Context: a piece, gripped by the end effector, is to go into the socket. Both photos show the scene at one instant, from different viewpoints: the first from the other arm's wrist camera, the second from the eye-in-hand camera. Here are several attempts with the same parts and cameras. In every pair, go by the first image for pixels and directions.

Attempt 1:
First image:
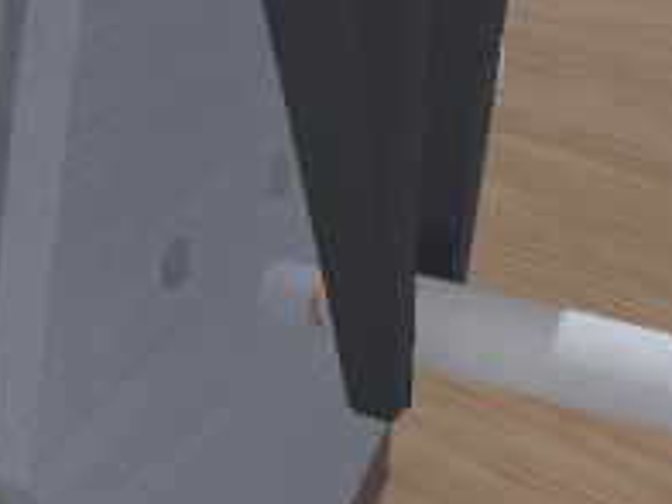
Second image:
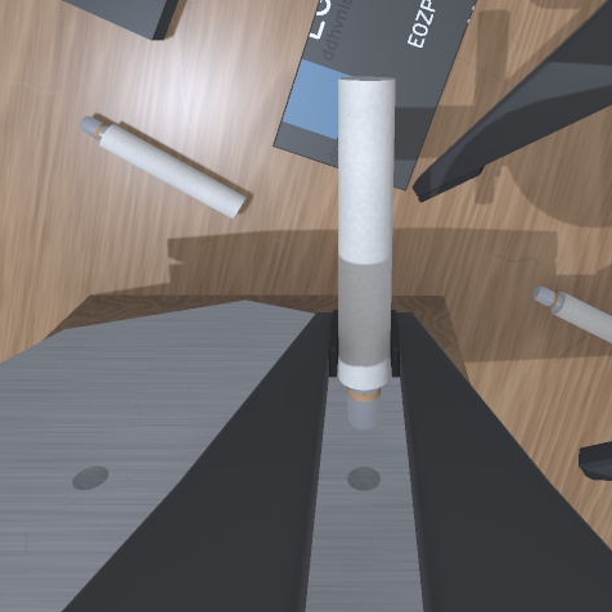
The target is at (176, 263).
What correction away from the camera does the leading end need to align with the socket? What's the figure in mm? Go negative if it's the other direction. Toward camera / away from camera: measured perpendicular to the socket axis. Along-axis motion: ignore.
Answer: 0
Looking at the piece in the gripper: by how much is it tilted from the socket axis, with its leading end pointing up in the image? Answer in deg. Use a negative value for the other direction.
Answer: 0
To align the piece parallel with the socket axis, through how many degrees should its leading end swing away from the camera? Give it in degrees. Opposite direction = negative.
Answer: 0

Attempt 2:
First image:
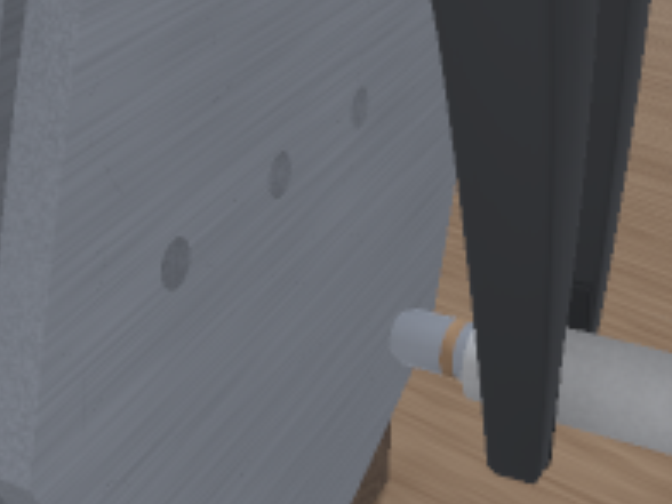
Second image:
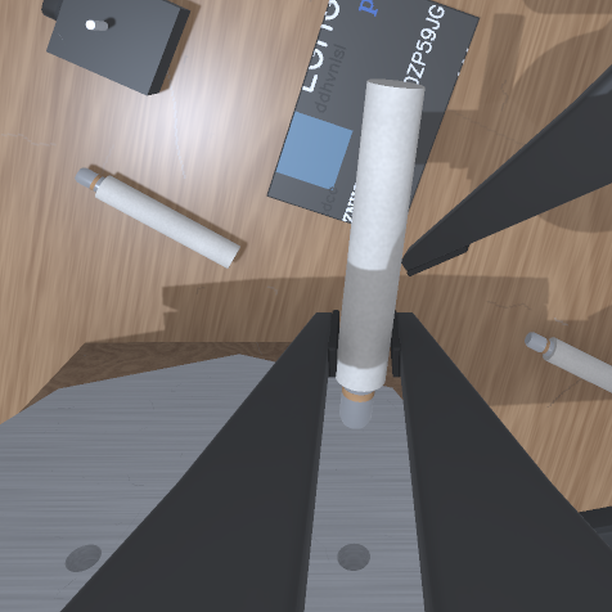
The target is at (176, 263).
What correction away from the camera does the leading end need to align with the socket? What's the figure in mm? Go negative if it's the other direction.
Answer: -1
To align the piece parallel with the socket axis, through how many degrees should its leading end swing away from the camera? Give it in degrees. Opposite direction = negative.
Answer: -7

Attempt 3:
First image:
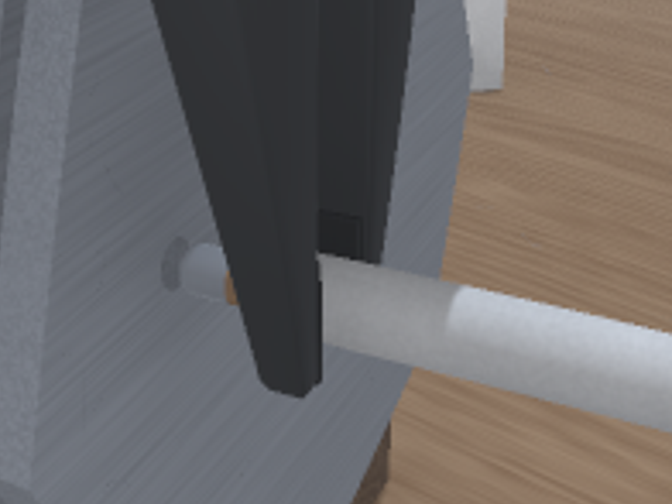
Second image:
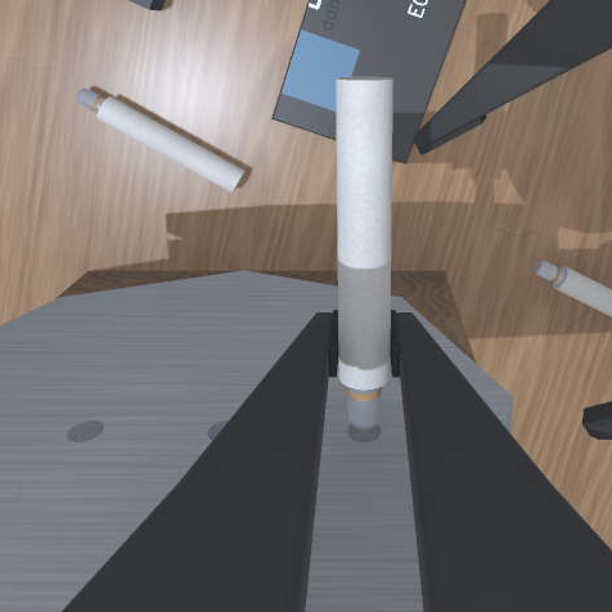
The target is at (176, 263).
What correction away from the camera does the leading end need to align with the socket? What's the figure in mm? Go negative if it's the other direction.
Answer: 0
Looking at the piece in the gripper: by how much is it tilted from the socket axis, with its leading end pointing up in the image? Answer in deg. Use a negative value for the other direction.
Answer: 0
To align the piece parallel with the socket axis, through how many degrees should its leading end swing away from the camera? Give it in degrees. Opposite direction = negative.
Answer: 0

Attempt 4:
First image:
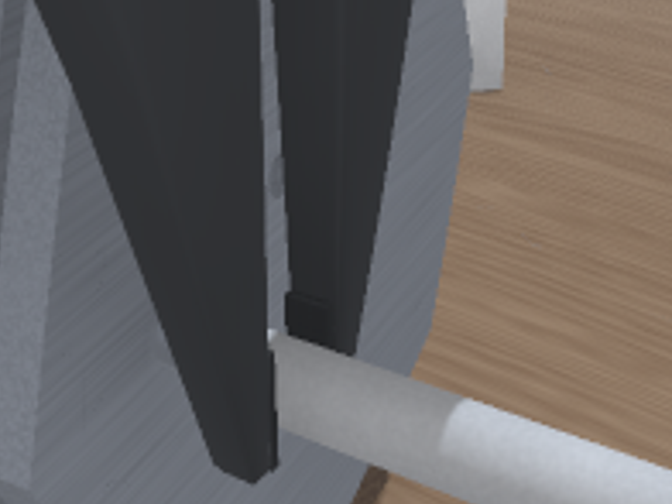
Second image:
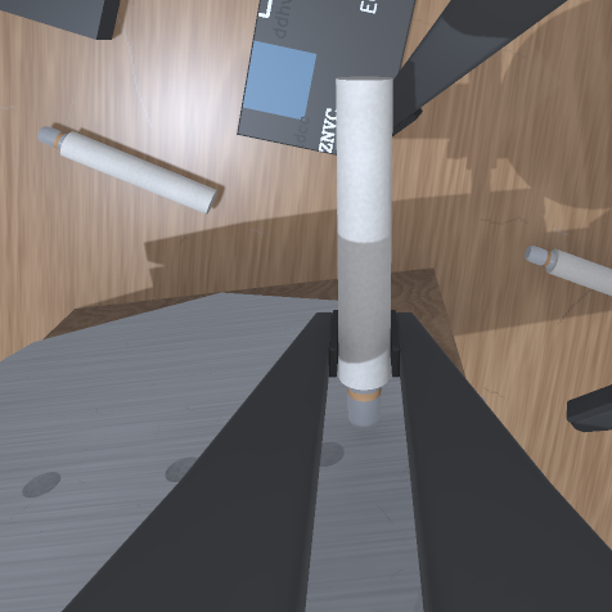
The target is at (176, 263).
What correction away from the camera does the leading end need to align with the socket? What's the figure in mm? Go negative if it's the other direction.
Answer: 3
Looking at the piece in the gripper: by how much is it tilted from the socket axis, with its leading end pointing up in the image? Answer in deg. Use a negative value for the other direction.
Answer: 4
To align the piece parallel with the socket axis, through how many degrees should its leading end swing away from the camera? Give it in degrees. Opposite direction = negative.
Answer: -6

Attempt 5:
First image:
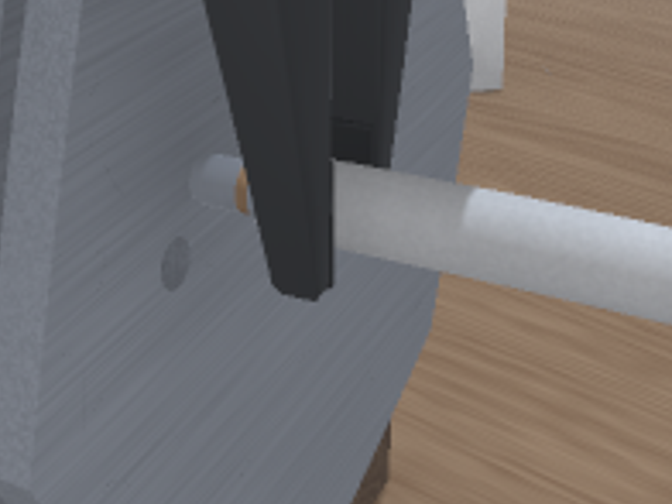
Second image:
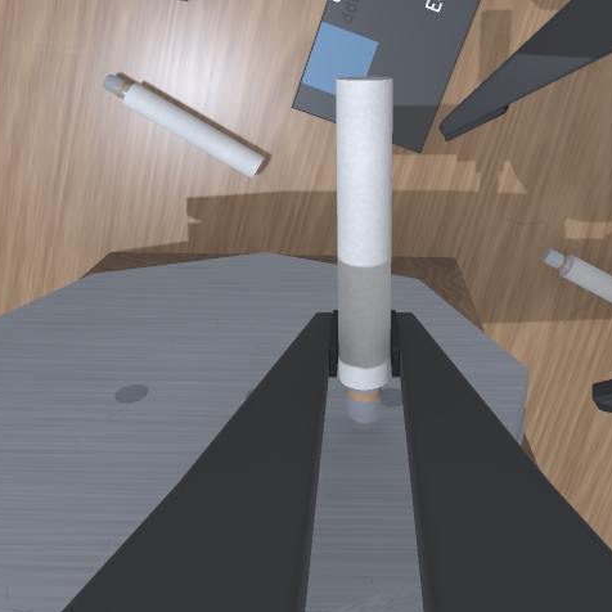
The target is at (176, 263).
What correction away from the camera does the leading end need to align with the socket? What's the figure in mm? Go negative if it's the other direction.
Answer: 0
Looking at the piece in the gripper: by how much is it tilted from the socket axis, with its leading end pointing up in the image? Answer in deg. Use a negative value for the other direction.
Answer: 0
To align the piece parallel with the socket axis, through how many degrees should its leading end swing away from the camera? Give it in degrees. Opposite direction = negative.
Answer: 1

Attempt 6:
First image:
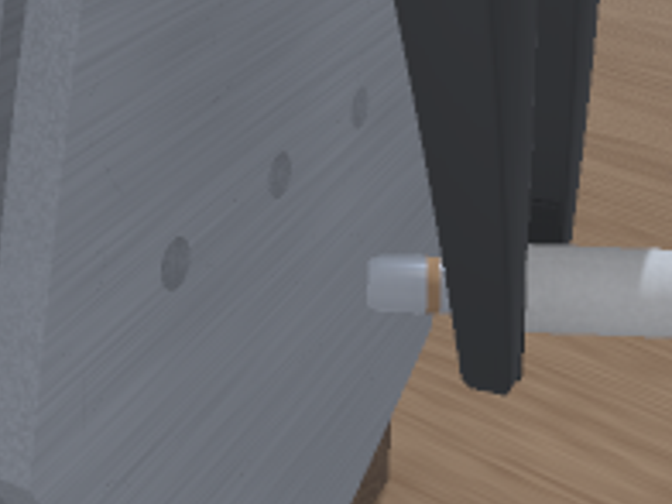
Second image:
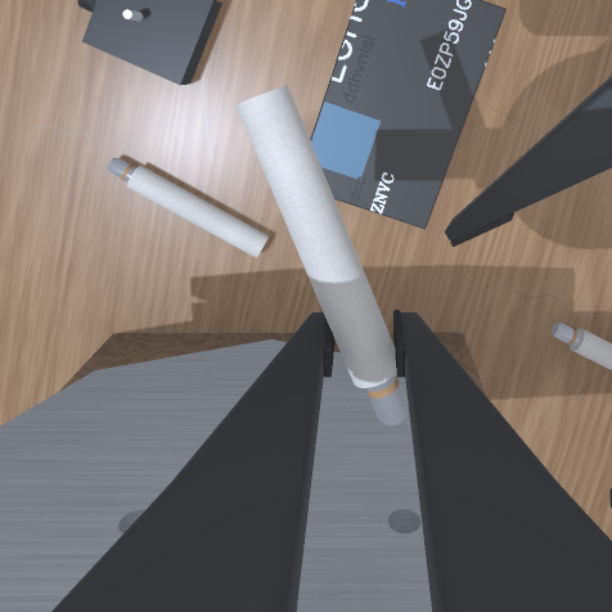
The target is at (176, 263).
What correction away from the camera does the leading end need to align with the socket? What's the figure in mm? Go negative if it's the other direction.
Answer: 0
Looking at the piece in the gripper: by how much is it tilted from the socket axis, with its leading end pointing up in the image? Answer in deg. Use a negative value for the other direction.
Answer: -11
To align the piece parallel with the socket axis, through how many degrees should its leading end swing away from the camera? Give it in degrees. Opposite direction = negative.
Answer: 18
